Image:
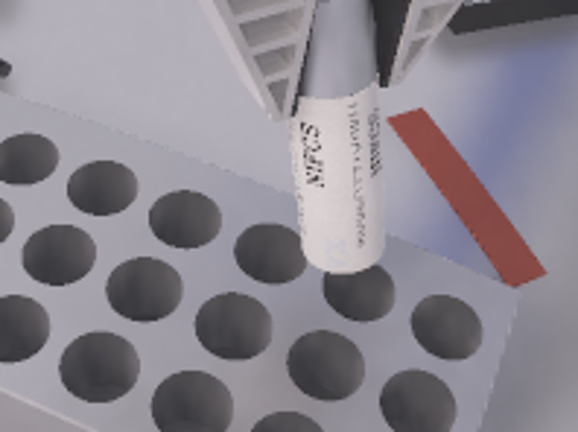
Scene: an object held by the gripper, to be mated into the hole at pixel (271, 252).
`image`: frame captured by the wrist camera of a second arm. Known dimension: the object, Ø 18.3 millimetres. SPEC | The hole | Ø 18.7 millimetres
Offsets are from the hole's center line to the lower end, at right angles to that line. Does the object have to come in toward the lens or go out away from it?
out

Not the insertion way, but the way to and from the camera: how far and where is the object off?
10.1 mm too close to the camera

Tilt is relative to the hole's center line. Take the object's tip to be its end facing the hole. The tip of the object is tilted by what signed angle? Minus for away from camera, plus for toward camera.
+10°

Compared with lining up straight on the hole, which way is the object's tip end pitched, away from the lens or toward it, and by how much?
Toward the lens, 10°

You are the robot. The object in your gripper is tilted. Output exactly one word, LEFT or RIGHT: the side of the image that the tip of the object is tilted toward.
RIGHT

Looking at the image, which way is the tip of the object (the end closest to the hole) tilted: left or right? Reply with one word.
right

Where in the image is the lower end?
(343, 246)

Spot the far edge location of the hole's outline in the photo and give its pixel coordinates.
(279, 224)

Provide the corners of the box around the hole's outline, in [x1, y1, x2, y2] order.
[233, 222, 308, 284]

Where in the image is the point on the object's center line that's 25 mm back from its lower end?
(336, 154)

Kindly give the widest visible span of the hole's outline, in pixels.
75

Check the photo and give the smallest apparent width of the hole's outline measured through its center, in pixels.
61

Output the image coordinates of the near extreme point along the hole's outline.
(263, 282)

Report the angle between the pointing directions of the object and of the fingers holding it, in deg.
18

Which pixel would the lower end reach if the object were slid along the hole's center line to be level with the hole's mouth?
(326, 302)

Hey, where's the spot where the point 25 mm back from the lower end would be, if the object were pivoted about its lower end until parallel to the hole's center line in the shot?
(365, 173)
